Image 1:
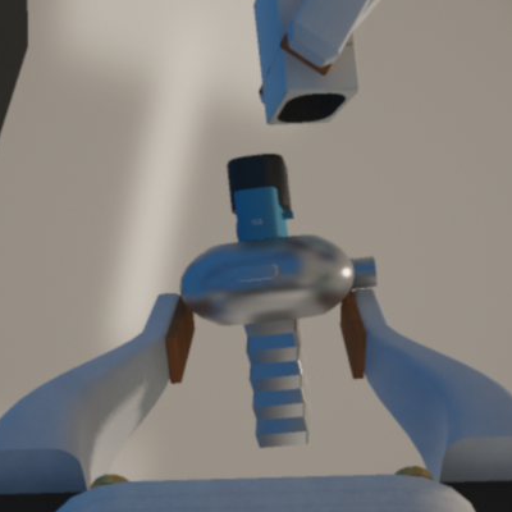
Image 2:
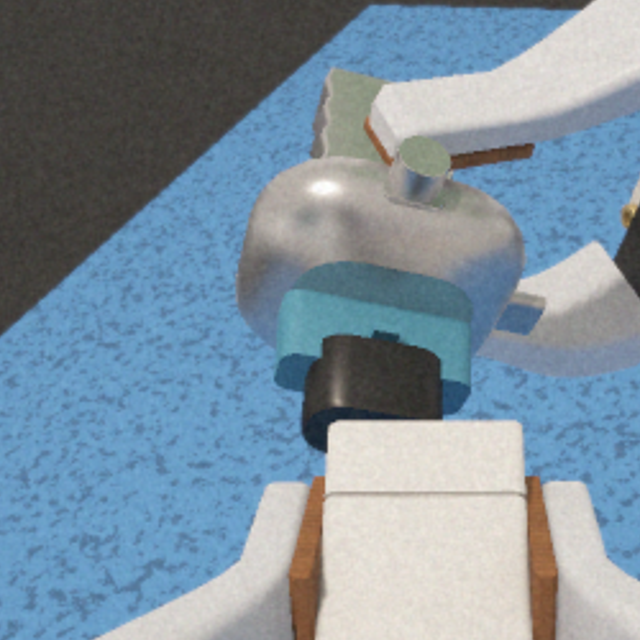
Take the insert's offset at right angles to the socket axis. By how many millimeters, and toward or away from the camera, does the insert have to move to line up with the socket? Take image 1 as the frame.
4 mm toward the camera.
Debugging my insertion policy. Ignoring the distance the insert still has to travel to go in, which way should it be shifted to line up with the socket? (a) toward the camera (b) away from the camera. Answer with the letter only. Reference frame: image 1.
a
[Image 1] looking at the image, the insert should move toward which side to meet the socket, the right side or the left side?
the right side
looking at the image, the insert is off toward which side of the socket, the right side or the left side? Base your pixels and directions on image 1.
the left side
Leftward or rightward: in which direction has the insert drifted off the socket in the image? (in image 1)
Leftward
